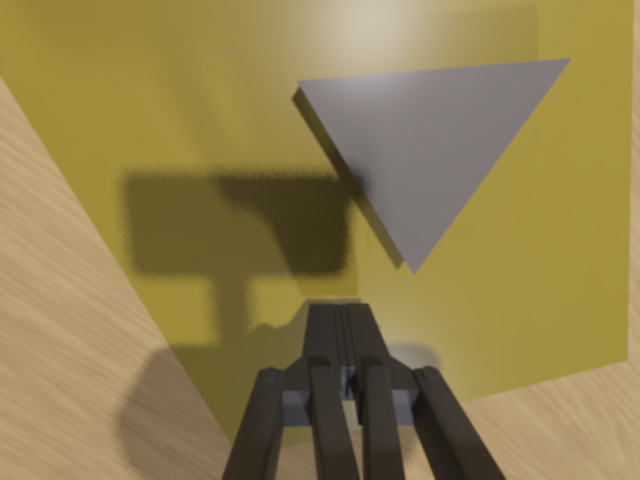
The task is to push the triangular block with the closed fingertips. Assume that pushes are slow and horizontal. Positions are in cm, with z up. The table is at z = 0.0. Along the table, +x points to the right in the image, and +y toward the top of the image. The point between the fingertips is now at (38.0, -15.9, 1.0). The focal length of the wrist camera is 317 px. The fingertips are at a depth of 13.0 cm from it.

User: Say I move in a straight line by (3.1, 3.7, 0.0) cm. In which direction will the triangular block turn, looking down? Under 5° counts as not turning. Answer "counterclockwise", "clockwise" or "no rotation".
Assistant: counterclockwise
